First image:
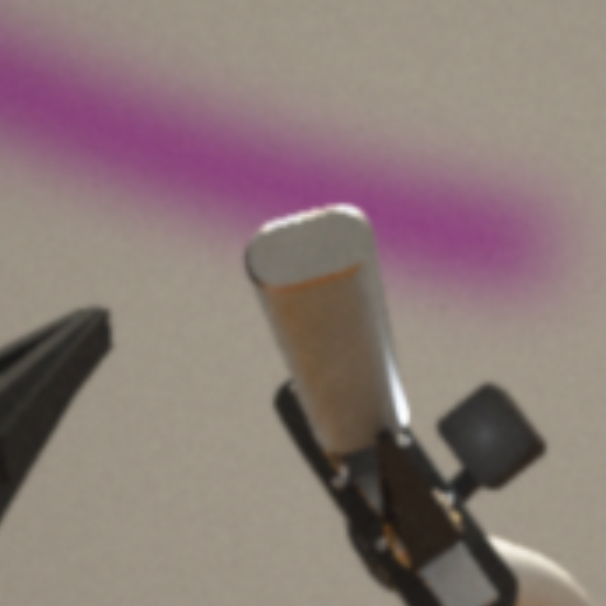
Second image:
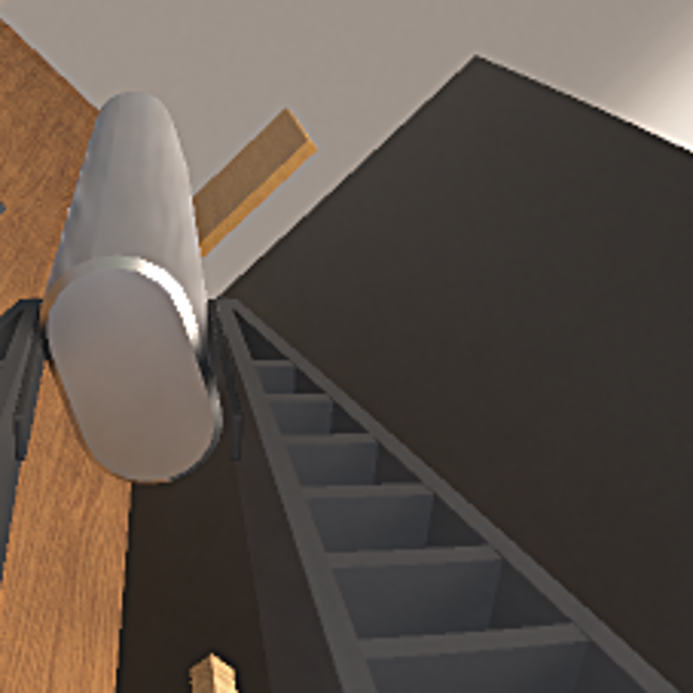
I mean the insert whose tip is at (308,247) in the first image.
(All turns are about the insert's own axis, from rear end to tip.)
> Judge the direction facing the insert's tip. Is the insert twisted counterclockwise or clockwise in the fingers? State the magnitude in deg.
clockwise, 18 degrees

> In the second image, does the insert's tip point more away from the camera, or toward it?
away

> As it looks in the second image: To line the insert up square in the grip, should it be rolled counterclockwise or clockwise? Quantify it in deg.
clockwise, 18 degrees
